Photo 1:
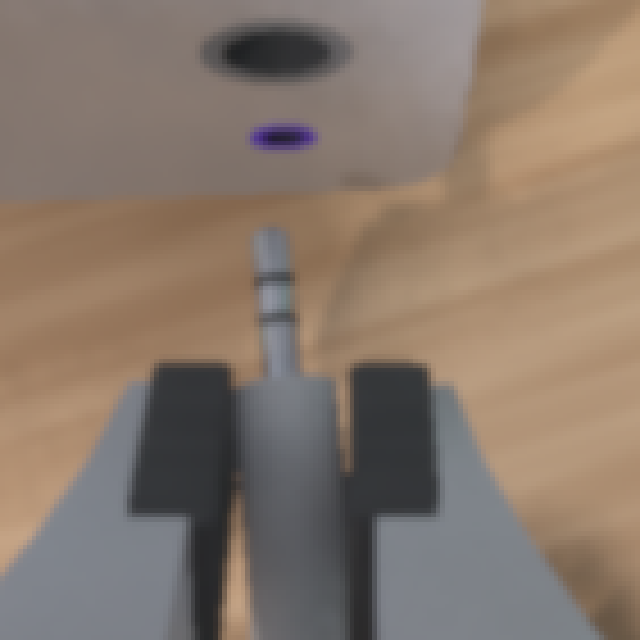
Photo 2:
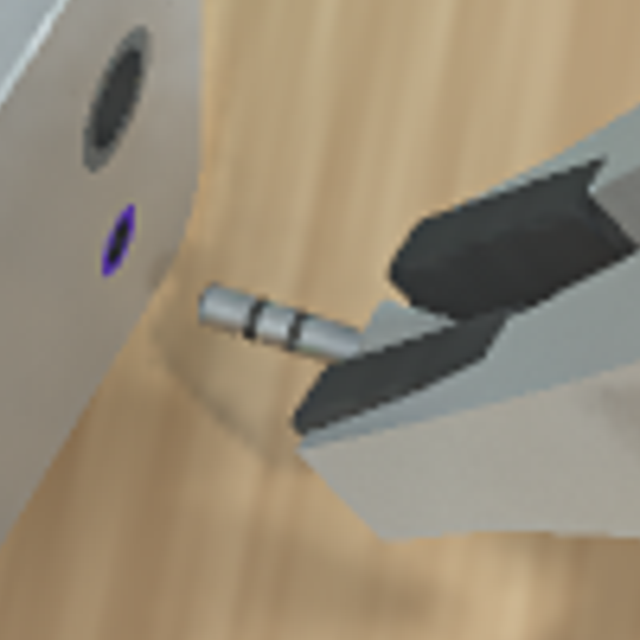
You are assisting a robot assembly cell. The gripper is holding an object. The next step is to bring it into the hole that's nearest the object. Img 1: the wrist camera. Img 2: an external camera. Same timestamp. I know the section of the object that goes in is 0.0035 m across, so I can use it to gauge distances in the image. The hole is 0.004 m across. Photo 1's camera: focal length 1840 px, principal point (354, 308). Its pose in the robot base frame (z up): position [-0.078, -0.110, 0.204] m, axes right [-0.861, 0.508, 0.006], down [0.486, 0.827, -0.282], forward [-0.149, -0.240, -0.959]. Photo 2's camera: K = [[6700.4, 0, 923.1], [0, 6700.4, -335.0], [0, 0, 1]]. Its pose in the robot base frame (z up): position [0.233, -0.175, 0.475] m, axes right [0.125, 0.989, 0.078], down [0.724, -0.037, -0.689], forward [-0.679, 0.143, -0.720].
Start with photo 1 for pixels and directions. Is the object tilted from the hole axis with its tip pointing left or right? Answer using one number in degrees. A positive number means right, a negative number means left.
-3.6
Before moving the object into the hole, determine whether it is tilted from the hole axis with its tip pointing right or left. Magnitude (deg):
3.6° left
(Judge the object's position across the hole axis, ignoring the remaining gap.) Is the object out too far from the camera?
Yes
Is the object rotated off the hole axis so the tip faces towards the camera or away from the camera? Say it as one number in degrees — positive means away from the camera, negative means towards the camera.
-0.6
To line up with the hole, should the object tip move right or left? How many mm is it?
1.4 mm right
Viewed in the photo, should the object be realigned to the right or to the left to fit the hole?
Right
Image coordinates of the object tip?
(269, 232)
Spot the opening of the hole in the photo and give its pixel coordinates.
(283, 137)
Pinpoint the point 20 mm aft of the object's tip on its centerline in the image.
(290, 457)
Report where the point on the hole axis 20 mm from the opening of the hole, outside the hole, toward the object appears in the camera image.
(289, 359)
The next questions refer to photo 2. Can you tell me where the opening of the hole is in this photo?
(118, 241)
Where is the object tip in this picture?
(202, 302)
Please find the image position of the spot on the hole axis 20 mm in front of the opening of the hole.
(347, 325)
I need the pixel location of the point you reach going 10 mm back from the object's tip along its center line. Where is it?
(320, 339)
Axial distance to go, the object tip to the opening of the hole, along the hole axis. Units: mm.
8.0 mm
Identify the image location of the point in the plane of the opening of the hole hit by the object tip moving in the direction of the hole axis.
(110, 268)
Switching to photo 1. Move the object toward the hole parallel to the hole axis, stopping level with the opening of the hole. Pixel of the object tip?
(267, 145)
